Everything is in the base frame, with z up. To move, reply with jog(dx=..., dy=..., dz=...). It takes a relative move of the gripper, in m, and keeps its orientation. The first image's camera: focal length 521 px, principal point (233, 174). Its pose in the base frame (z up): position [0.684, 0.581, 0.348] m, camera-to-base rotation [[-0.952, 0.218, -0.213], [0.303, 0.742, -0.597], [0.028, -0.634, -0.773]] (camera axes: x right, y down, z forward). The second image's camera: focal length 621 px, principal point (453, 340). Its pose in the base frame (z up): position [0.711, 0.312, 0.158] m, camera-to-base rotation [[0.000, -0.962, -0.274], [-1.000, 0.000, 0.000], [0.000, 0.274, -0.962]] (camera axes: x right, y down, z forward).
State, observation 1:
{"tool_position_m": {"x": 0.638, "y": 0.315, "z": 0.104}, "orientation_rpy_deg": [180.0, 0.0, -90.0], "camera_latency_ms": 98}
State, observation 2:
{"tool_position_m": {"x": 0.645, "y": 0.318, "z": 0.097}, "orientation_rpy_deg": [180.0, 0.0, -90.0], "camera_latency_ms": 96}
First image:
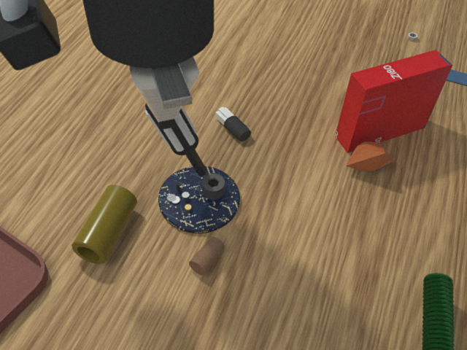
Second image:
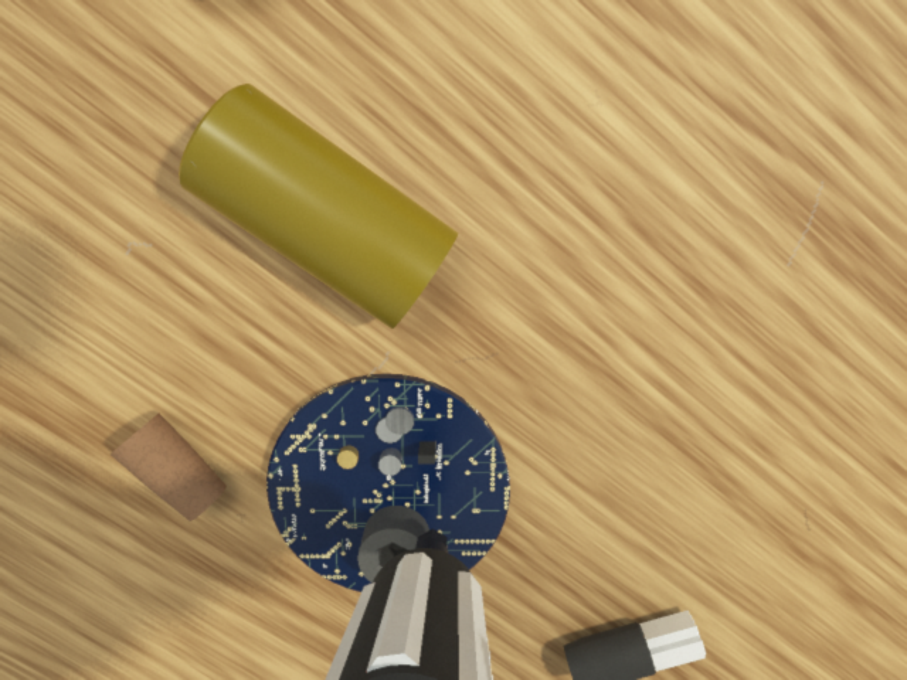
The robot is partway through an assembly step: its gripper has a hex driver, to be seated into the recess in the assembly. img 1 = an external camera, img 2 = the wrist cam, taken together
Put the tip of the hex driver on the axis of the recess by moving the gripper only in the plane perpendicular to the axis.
jog(dx=-0.006, dy=0.010, dz=0.000)
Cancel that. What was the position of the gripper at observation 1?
{"x": 0.638, "y": 0.315, "z": 0.104}
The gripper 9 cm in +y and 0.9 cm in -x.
jog(dx=-0.009, dy=0.090, dz=0.000)
